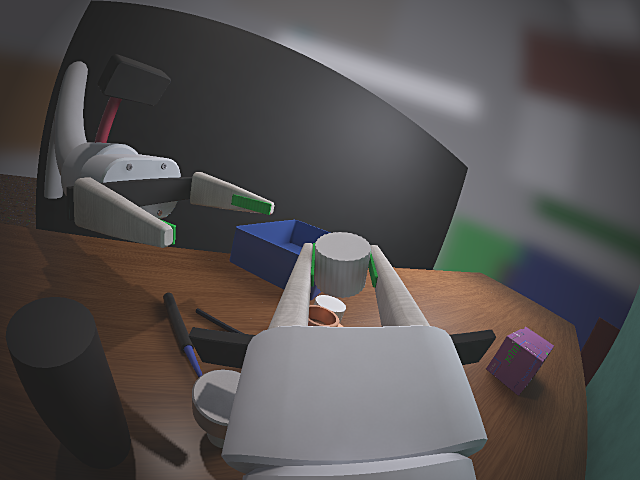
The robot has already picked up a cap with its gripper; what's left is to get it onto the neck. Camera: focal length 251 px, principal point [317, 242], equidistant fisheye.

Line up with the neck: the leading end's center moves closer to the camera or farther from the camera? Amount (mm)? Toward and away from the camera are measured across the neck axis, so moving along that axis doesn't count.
Farther, 1.3 mm

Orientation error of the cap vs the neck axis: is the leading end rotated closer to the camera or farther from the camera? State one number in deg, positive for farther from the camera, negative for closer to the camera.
19

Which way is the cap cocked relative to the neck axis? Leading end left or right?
Right

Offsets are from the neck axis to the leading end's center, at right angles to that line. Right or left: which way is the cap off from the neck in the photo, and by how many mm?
Right, 4.4 mm
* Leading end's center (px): [340, 280]
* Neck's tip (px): [320, 315]
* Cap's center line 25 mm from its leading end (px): [342, 249]
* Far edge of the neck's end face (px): [323, 307]
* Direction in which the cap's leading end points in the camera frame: [-0.02, 0.86, 0.50]
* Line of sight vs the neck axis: 61°
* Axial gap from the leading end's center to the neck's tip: 31.1 mm
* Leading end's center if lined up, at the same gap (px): [334, 277]
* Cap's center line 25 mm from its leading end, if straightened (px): [352, 246]
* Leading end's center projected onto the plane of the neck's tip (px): [326, 318]
